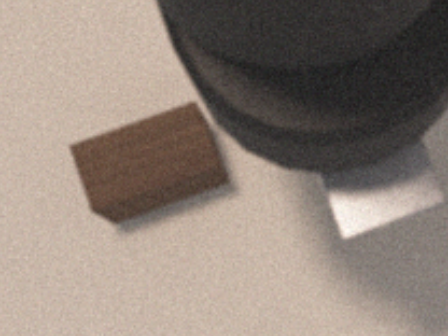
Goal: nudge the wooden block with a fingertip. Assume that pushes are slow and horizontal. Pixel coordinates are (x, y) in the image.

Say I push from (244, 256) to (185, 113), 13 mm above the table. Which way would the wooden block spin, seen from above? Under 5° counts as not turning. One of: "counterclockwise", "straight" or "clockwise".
counterclockwise

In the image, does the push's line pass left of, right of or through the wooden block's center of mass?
Right of it

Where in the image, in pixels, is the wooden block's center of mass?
(153, 165)

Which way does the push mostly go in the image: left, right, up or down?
up
